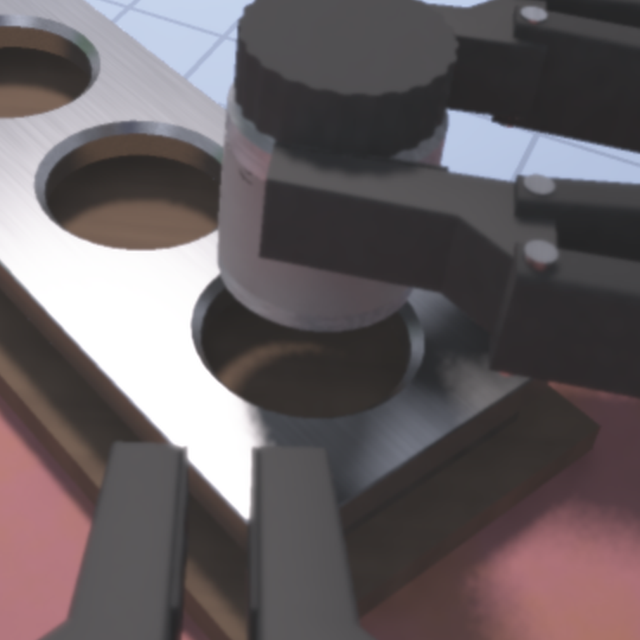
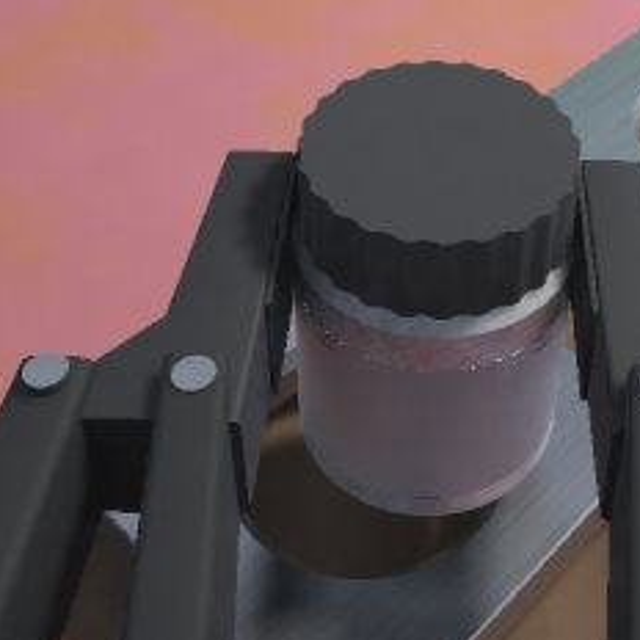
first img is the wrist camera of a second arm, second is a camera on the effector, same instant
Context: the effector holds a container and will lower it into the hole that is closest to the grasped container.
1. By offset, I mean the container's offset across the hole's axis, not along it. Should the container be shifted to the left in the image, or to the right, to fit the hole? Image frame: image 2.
It should be shifted to the left.
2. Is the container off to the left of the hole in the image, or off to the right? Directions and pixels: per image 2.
It's off to the right.
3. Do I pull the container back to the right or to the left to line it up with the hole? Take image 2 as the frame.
left
